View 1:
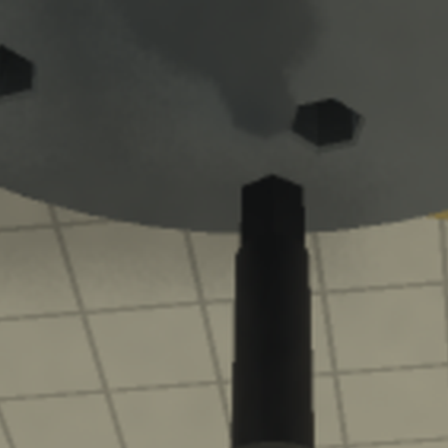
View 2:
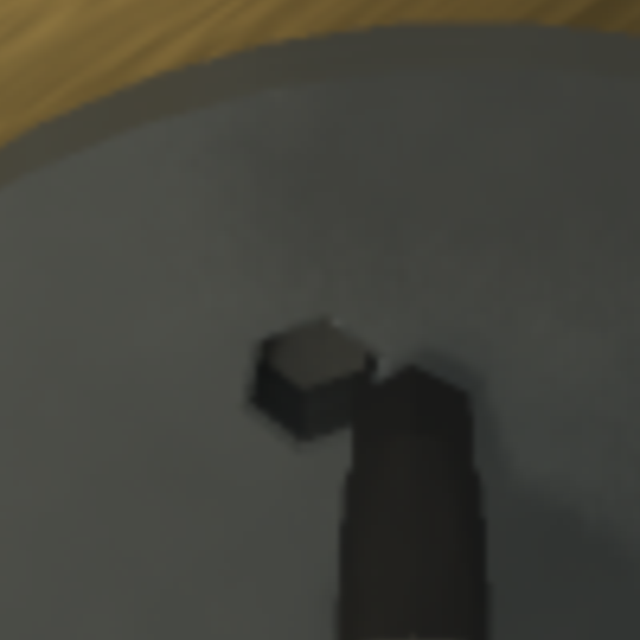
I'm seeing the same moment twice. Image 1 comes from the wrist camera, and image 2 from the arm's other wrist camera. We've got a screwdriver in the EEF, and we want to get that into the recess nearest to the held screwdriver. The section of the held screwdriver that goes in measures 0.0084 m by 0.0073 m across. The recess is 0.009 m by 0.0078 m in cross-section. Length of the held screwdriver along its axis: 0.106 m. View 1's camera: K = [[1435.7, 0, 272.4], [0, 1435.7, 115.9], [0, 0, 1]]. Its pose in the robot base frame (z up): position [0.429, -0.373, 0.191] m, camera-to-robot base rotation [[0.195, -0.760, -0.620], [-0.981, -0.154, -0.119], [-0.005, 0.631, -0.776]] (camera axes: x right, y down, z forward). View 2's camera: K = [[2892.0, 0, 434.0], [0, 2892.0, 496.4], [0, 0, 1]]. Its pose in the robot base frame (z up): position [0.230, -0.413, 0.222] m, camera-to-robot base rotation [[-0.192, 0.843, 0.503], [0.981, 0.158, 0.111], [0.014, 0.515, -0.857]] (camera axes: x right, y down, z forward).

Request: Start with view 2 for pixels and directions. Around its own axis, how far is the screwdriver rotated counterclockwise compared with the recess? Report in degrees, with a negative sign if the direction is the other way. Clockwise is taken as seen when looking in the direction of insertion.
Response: 11

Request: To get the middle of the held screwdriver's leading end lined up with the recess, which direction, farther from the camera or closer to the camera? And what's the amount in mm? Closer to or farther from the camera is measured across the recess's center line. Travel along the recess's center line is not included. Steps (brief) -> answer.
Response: View 2: tip at [412, 421], recess at [314, 384]
View 1: tip at [272, 196], recess at [325, 126]
Let g be the gap along the axis, d the offset away from view 2's camera, and s the offset to the right in view 2
s ≈ 6.2 mm
In view 2 it looks 2.2 mm out along the axis: 0.37 g + 0.93 d - 0.04 s = 2.2
In view 1 it looks 8.3 mm out along the axis: 0.72 g - 0.69 d = 8.3
Solving: g = 10.2 mm, d = -1.4 mm
Answer: farther, 1.4 mm

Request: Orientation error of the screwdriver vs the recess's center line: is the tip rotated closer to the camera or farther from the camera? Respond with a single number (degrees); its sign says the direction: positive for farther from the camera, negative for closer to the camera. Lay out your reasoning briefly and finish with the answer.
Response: If it were straight, the screwdriver would be seen about 23° from end-on
It's seen about 27° from end-on
Its back end leans 27 - 23 = 4° farther from the camera, so its tip points closer to the camera
Answer: -4
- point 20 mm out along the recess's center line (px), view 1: [324, 255]
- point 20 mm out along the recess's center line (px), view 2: [313, 510]
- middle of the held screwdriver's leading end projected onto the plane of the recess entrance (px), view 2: [407, 361]
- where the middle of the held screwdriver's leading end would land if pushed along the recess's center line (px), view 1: [275, 133]

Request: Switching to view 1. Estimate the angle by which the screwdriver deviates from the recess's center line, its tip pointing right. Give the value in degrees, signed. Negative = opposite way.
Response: -2

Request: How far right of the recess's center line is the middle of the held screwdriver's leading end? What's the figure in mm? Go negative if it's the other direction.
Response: -6.2

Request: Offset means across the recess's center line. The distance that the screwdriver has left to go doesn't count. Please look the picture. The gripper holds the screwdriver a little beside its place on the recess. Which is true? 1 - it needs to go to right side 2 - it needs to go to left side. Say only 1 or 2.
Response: 1
